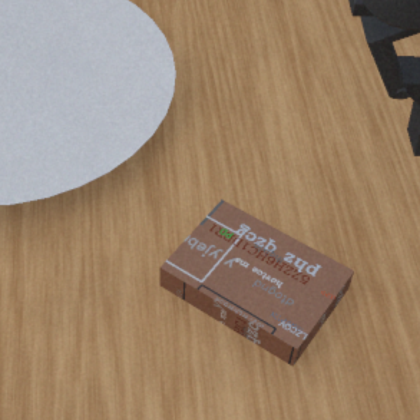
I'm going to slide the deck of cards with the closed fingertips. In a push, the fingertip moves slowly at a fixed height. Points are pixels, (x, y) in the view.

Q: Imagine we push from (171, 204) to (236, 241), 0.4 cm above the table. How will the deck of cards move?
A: It slides, and turns clockwise by about 15° (seen from above).

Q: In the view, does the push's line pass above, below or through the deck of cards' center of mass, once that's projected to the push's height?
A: Above it

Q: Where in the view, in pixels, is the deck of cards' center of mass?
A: (255, 278)
